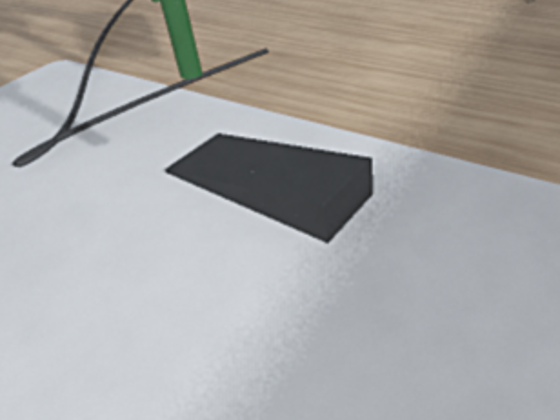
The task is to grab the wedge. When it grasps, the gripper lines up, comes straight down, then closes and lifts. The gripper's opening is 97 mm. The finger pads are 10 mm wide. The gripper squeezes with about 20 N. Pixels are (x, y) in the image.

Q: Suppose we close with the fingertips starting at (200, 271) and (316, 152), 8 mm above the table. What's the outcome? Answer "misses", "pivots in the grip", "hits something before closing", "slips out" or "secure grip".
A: secure grip
